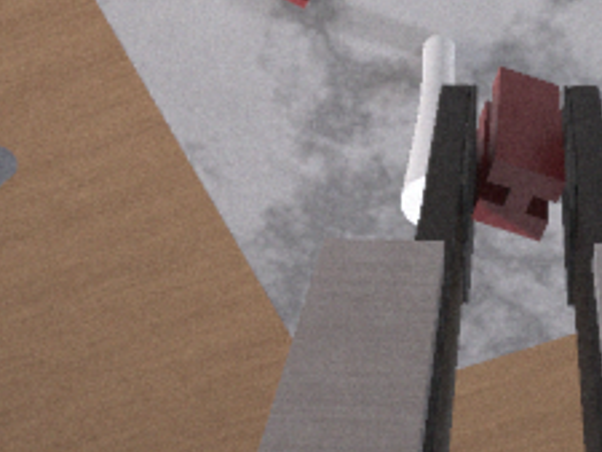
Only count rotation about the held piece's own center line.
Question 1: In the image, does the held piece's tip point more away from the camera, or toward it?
Away

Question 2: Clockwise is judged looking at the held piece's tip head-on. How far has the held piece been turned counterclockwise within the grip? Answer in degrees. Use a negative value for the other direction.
20
